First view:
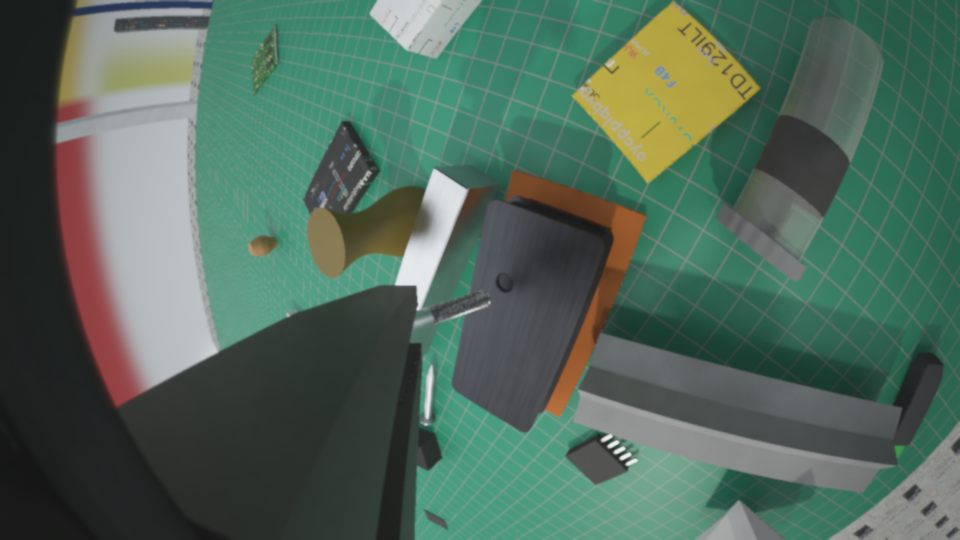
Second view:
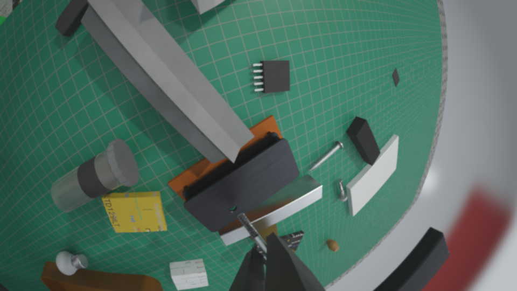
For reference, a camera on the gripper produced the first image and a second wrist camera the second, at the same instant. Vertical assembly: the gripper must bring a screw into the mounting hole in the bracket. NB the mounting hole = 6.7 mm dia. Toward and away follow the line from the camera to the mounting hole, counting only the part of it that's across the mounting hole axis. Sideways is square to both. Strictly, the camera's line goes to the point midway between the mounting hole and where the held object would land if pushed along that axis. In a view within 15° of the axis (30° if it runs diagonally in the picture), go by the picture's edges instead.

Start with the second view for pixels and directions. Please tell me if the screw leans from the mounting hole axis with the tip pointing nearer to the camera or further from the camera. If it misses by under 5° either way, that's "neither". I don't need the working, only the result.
nearer

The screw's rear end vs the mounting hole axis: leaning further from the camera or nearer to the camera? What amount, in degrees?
further, 16°

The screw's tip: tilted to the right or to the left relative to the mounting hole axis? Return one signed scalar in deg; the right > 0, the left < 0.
-7

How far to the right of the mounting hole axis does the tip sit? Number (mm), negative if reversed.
3.4

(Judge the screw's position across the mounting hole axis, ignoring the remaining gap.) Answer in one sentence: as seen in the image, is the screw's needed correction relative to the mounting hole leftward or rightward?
Its needed correction is leftward.
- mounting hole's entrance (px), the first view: [504, 283]
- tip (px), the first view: [485, 298]
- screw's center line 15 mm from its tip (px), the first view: [449, 309]
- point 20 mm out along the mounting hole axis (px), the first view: [473, 301]
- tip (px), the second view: [240, 215]
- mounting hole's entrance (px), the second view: [232, 208]
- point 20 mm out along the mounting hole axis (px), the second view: [240, 225]
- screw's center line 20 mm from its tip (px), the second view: [254, 234]
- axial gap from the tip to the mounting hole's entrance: 9.7 mm
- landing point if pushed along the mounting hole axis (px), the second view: [236, 207]
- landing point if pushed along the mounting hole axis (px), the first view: [499, 289]
